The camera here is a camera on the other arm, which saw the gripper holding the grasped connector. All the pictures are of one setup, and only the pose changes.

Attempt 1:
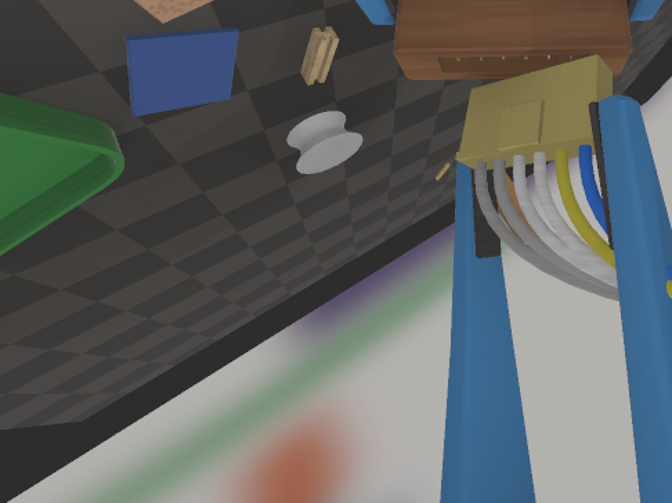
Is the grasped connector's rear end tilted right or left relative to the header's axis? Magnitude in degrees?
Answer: 7 deg left
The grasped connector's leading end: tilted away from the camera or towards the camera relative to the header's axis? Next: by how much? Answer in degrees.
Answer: 8 deg away
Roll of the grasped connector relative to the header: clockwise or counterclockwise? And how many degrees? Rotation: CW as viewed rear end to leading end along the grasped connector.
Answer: 35 deg counterclockwise
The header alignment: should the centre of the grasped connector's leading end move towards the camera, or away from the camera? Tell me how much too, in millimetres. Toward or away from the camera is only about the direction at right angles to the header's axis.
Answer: 2.3 mm towards
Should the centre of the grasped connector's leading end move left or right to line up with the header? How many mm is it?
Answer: 5.9 mm left
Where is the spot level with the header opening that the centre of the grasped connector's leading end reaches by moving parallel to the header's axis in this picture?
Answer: (537, 67)

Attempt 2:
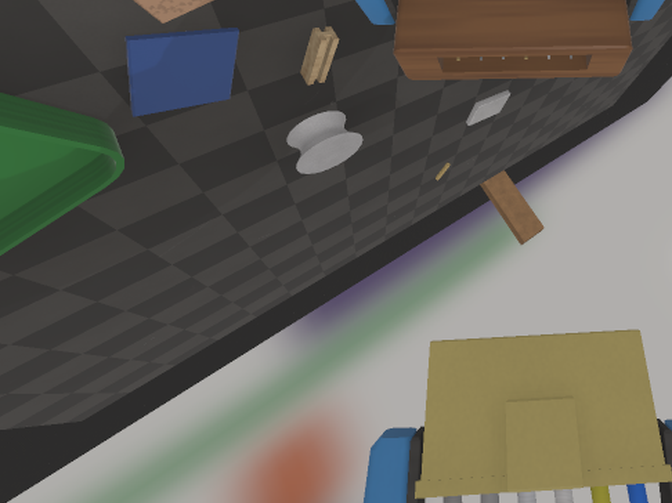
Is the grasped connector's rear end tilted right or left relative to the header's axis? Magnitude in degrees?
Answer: 2 deg right
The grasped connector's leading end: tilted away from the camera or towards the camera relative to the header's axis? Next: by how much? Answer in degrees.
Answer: 14 deg away
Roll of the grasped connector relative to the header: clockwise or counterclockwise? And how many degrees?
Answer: 0 deg
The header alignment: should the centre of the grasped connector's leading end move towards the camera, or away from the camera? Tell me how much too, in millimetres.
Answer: 8.1 mm away
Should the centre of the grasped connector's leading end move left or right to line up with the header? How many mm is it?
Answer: 3.0 mm left
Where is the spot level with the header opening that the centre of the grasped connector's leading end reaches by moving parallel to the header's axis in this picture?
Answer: (526, 49)

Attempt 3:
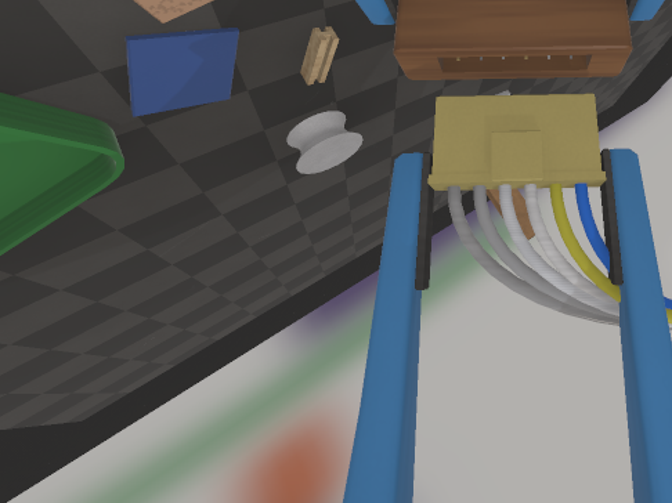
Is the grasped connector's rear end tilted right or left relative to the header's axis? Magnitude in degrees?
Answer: 0 deg
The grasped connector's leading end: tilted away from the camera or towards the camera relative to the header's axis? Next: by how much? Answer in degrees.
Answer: 0 deg
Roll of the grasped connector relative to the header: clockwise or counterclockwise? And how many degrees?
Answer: 0 deg
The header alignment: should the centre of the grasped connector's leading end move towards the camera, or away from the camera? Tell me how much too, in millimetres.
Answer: 0.0 mm
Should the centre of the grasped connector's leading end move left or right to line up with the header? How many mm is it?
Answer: 0.0 mm
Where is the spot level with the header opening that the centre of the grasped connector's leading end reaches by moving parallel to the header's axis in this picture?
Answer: (514, 64)

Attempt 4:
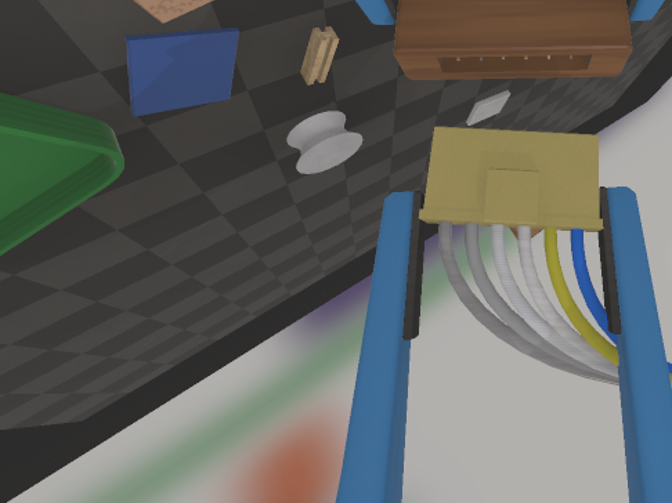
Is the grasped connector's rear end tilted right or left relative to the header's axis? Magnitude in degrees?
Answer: 4 deg left
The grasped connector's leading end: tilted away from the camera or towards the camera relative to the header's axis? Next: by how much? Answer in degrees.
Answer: 0 deg
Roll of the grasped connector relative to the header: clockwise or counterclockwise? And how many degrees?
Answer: 0 deg
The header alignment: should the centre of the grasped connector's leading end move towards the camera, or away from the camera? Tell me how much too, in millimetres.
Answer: 0.3 mm away
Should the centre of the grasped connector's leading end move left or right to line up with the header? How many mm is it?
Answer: 0.0 mm
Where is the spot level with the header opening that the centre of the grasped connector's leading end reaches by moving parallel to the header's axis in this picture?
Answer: (514, 63)

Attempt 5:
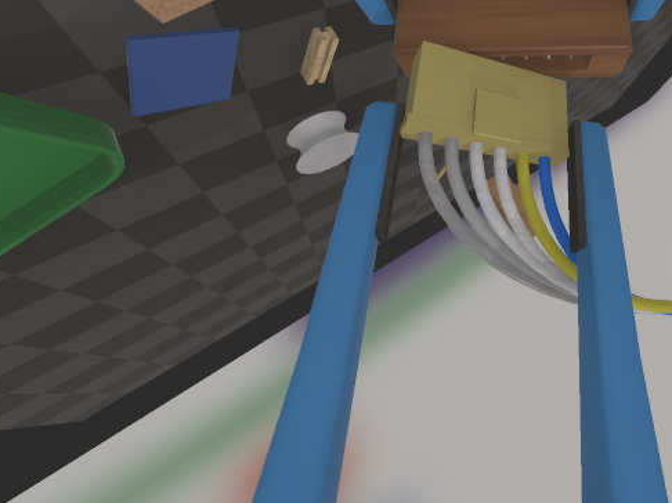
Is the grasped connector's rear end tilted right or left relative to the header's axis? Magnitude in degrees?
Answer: 3 deg left
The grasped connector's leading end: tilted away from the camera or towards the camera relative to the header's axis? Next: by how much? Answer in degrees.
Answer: 7 deg away
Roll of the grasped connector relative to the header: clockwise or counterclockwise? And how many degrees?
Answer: 26 deg clockwise
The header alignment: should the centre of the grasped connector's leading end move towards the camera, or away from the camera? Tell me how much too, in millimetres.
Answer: 1.6 mm away
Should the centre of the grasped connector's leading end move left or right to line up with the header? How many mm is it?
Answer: 5.8 mm right
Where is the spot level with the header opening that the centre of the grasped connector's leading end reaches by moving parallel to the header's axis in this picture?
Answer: (492, 61)

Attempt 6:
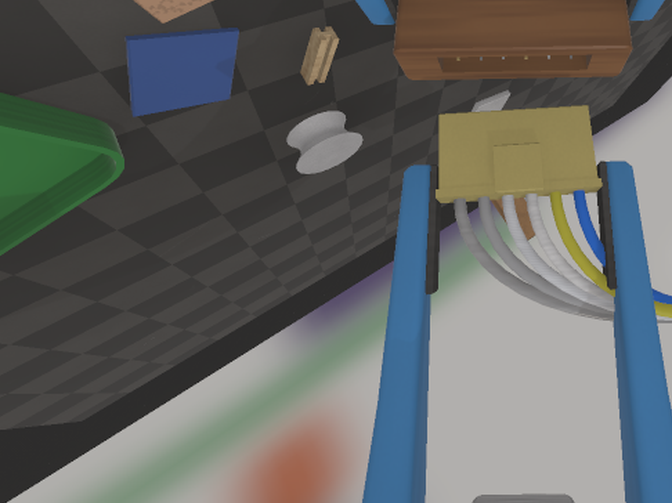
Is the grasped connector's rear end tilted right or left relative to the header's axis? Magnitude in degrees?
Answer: 3 deg right
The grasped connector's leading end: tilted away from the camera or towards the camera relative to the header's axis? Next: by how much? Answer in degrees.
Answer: 0 deg
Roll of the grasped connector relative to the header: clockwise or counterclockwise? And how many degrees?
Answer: 1 deg clockwise
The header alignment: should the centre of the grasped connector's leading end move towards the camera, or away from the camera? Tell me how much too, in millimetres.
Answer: 7.5 mm towards
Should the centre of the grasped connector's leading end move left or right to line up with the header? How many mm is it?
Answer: 0.6 mm right
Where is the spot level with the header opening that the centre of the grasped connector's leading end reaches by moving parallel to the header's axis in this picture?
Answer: (513, 75)

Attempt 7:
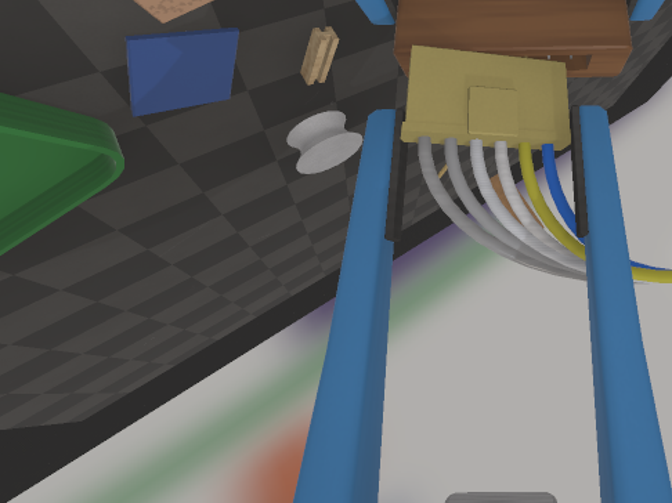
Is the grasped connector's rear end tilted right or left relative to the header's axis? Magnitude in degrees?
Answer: 0 deg
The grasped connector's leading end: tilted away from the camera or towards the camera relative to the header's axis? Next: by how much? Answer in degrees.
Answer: 0 deg
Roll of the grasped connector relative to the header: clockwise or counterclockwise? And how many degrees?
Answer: 16 deg clockwise
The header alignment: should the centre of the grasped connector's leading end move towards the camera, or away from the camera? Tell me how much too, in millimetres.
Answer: 2.7 mm away
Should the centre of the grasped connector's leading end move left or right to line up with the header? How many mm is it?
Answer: 6.8 mm right
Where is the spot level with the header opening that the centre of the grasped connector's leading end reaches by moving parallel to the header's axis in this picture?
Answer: (488, 59)

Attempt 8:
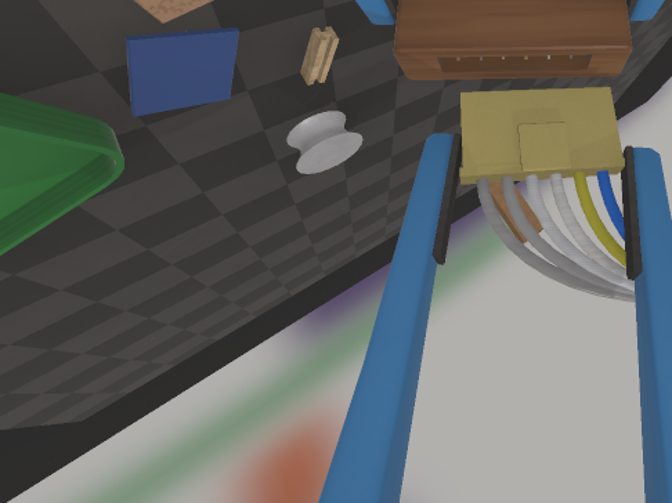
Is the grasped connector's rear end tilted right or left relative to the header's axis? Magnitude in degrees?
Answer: 4 deg right
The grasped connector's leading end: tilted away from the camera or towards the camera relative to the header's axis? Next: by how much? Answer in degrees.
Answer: 1 deg away
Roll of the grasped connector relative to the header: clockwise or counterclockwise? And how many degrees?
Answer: 6 deg clockwise
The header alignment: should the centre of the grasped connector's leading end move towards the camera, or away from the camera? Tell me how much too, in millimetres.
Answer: 3.7 mm towards
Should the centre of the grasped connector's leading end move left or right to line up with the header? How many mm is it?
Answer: 5.0 mm left
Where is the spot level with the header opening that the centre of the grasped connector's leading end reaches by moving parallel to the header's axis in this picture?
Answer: (533, 69)
